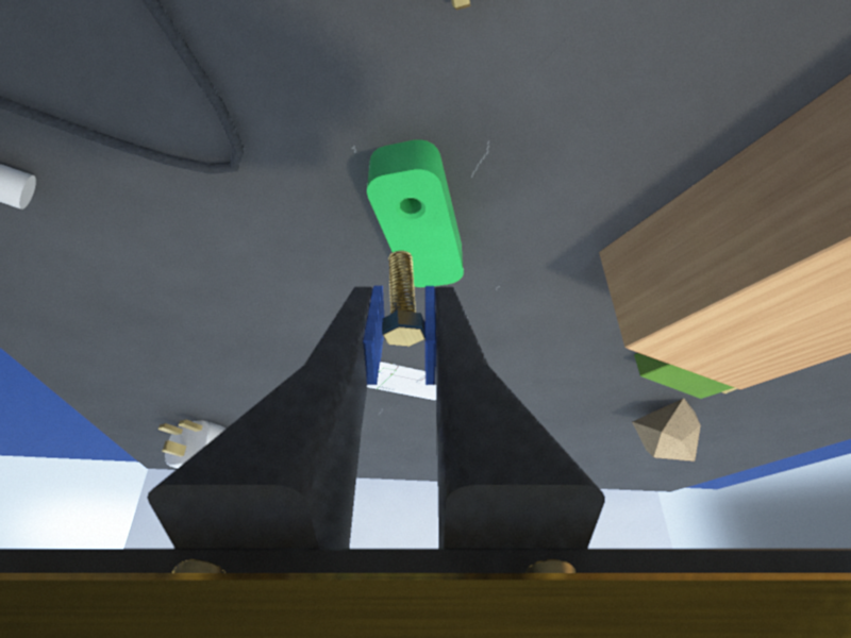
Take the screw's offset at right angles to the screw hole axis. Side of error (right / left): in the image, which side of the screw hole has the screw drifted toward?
Left

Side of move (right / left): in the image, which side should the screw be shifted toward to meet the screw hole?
Right

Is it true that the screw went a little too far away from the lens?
No

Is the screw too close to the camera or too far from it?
Too close

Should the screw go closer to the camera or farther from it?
Farther

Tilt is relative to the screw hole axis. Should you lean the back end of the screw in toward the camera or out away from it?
toward

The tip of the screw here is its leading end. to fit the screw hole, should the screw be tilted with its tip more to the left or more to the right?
right

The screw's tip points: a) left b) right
a
